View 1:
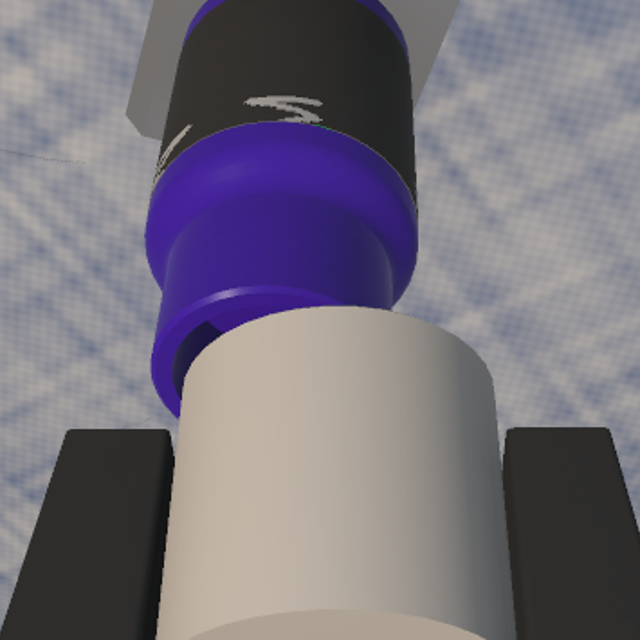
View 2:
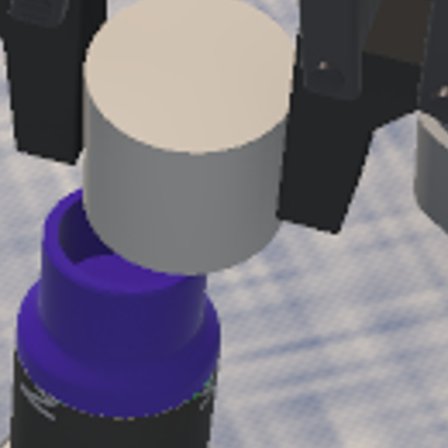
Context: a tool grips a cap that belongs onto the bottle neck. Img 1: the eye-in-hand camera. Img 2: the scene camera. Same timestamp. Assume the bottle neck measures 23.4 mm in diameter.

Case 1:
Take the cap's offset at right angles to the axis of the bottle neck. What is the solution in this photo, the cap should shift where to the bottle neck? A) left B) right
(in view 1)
A
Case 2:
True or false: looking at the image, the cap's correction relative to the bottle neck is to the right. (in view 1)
False
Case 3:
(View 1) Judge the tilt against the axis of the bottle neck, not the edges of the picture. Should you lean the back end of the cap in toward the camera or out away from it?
toward
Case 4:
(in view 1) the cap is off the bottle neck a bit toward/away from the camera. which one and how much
toward, 4.6 mm
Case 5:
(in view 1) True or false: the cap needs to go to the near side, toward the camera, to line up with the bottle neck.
False
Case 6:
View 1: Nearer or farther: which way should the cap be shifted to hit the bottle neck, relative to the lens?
Farther
